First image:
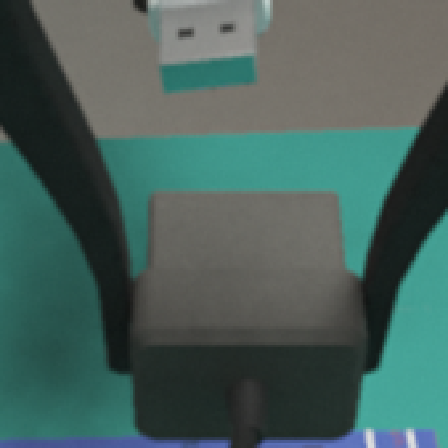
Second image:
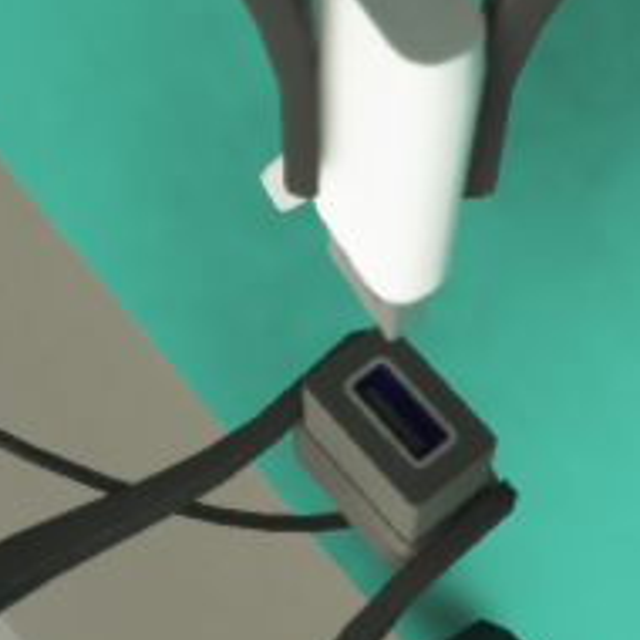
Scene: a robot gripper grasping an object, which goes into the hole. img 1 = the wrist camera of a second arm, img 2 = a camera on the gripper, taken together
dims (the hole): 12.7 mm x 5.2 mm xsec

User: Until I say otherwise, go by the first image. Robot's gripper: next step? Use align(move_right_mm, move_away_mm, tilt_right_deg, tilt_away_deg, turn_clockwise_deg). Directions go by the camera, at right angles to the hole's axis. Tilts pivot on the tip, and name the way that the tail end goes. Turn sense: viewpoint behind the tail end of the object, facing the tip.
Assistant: align(3.7, 1.7, -1, 0, -8)
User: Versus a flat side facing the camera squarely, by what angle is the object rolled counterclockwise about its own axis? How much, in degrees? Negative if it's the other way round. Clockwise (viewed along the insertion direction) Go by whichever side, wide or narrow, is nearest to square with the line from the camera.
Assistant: -8
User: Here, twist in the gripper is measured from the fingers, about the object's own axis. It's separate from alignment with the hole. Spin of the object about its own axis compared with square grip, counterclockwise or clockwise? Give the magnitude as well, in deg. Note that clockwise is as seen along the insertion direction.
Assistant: Counterclockwise, 32°
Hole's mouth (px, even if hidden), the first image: (242, 240)
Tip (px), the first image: (208, 73)
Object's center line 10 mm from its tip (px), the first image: (209, 27)
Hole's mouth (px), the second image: (400, 411)
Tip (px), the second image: (376, 286)
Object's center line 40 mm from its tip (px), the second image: (396, 68)
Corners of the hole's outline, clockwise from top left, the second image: (348, 386), (382, 361), (452, 437), (418, 463)
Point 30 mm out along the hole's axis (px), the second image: (413, 300)
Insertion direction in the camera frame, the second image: [-0.02, 0.35, 0.94]
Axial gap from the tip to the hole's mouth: 29 mm
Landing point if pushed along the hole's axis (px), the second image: (369, 396)
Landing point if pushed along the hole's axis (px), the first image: (209, 228)
